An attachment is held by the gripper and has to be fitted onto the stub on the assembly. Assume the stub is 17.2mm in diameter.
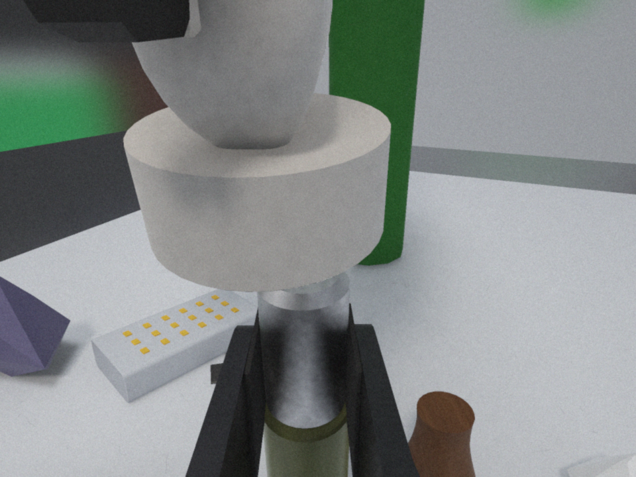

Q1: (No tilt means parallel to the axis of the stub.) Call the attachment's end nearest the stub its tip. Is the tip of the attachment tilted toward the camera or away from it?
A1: away
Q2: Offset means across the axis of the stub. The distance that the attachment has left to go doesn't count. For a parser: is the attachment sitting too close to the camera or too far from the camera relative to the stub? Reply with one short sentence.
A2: It is too close to the camera.
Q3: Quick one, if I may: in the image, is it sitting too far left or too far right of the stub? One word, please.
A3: left
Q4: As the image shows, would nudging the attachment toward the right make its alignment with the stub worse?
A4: No
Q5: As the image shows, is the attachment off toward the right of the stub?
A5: No
